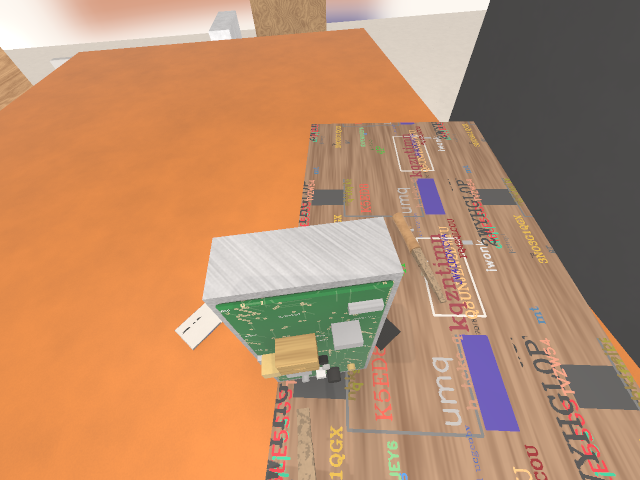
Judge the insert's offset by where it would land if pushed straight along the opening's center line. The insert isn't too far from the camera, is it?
No, it isn't.
